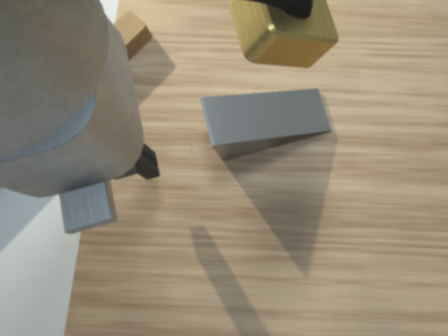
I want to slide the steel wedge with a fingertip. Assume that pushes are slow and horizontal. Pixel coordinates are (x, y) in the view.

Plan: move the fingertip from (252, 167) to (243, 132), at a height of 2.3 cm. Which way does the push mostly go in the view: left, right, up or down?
up

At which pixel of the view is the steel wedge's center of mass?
(254, 123)

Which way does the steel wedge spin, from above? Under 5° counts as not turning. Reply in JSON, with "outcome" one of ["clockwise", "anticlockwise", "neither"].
{"outcome": "clockwise"}
